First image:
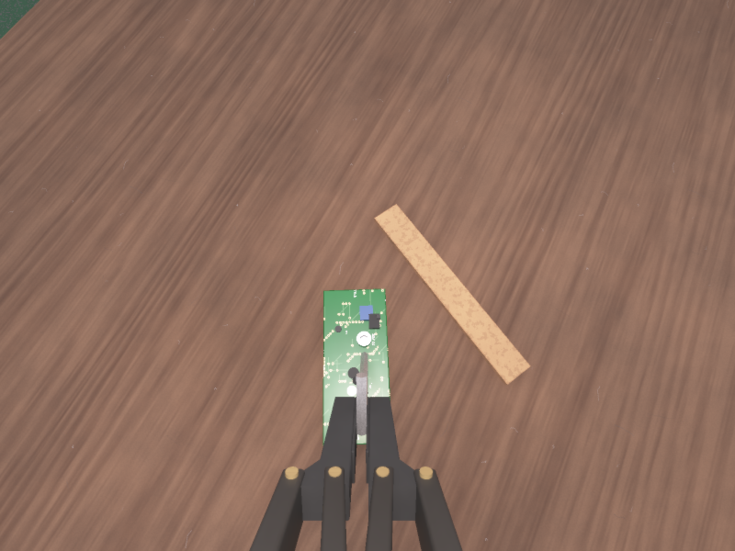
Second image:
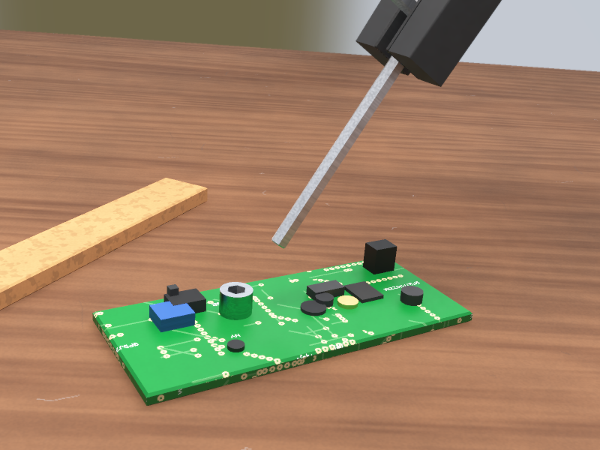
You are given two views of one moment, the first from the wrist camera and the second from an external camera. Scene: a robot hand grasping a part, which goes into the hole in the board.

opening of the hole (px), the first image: [364, 338]
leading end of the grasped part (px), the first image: [364, 355]
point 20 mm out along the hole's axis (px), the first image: [363, 332]
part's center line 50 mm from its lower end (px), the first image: [362, 398]
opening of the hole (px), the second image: [236, 289]
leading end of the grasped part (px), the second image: [277, 244]
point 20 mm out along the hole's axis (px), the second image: [239, 222]
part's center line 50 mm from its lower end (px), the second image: [376, 93]
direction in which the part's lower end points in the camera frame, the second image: [-0.55, 0.83, 0.05]
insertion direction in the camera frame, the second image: [-0.07, 0.92, 0.38]
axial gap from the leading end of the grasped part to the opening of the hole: 11.7 mm
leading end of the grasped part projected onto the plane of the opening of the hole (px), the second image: [275, 281]
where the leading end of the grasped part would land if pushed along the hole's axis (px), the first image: [364, 357]
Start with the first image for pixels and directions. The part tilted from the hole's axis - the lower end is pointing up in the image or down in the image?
up
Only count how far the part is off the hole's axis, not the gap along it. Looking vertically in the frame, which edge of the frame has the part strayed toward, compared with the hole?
The bottom edge
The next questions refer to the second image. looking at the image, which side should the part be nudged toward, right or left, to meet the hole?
left
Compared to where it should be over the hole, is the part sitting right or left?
right
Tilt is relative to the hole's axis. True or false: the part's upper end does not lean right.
false
